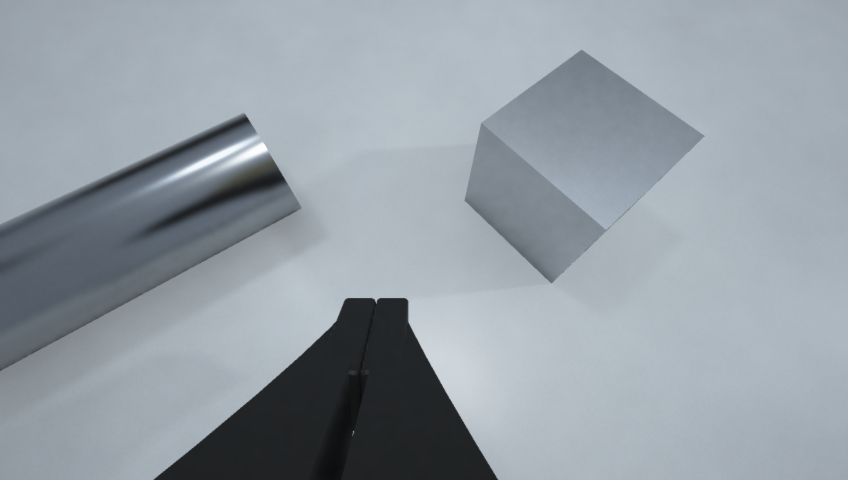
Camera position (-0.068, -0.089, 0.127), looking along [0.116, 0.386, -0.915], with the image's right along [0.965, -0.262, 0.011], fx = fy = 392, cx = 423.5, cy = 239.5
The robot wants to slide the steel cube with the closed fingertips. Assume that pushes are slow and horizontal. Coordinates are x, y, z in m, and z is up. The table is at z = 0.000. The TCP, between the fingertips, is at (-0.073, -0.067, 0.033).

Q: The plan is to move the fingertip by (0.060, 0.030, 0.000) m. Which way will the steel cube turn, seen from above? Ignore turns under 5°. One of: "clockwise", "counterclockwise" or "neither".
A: neither
